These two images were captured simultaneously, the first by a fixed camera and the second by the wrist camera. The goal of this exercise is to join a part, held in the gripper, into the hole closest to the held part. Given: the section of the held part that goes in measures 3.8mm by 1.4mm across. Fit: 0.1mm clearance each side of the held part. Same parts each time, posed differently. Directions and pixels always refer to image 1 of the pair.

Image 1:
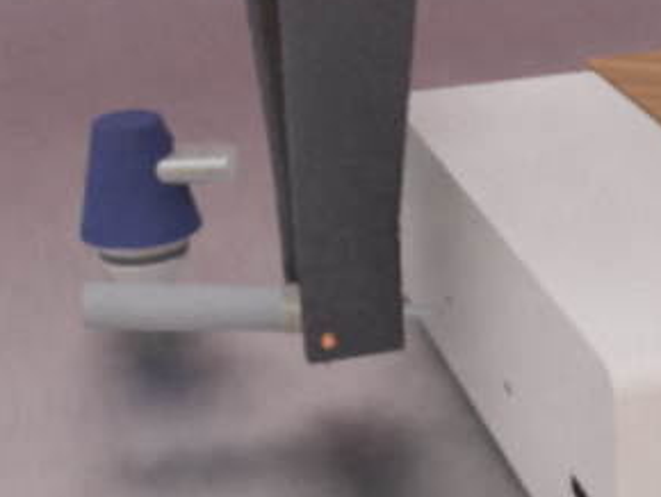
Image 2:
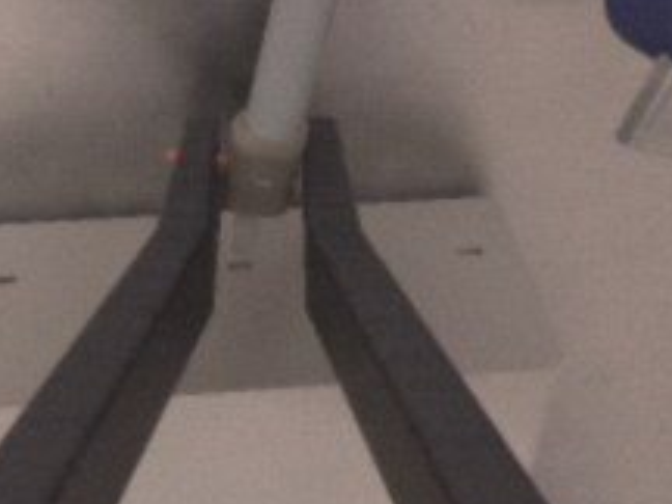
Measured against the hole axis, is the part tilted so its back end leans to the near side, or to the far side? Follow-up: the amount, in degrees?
8 deg to the far side
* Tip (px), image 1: (444, 311)
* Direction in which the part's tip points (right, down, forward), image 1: [0.99, 0.02, 0.15]

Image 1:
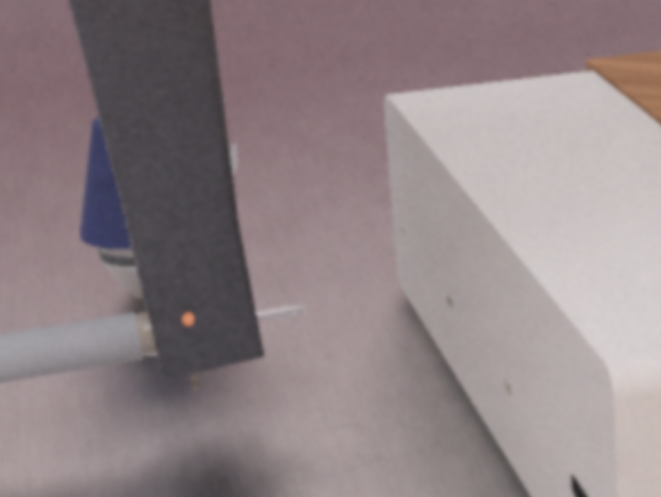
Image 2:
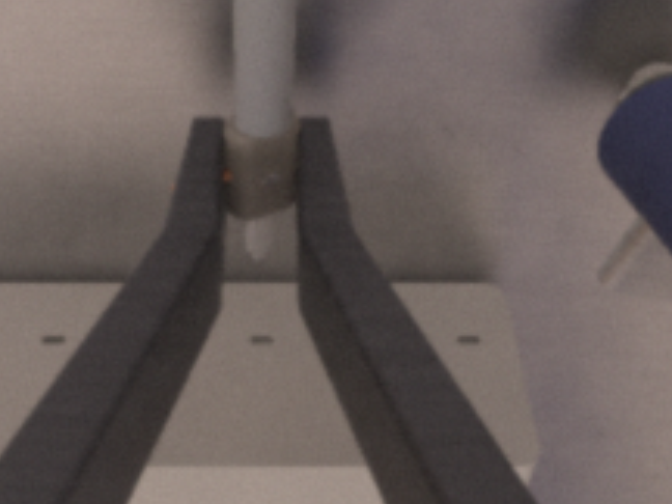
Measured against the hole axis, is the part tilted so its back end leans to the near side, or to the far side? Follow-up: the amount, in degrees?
2 deg to the far side
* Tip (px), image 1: (305, 308)
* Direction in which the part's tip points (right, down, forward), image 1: [0.95, -0.16, 0.25]

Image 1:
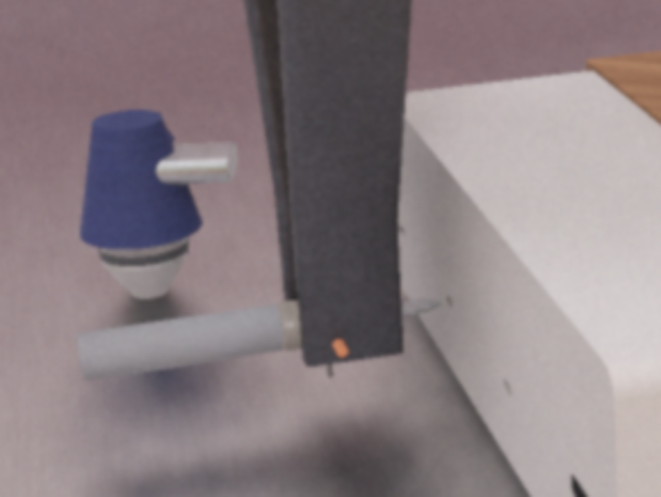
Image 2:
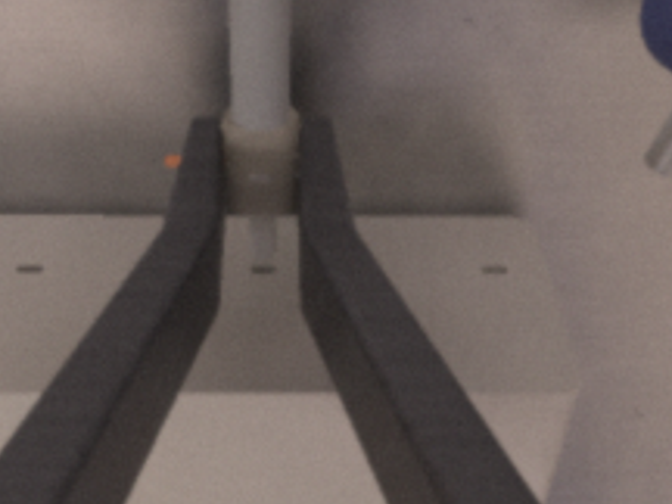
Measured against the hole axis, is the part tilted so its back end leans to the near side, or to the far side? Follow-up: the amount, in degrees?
0 deg
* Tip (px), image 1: (439, 303)
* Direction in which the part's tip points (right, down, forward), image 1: [0.95, -0.15, 0.29]

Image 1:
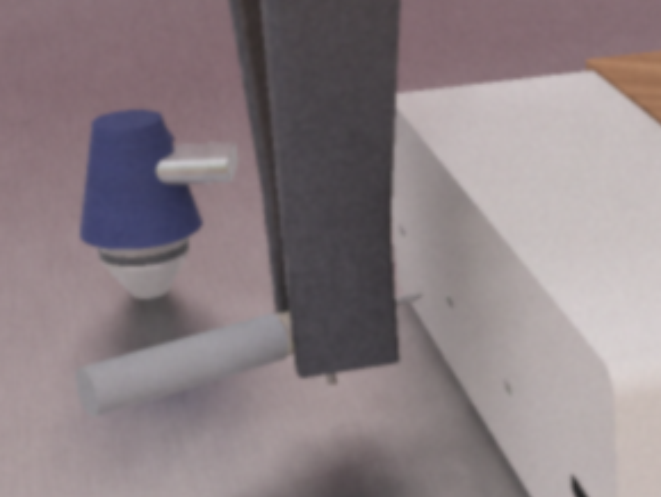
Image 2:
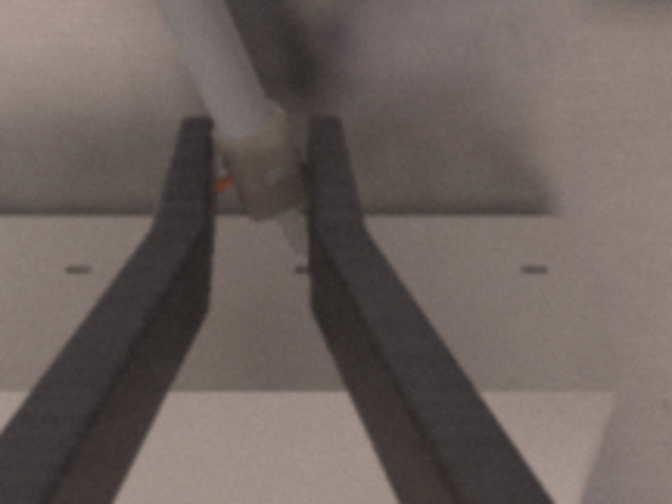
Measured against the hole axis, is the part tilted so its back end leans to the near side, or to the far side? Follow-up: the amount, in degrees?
18 deg to the near side
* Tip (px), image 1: (419, 295)
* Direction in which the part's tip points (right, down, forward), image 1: [0.79, -0.25, 0.57]
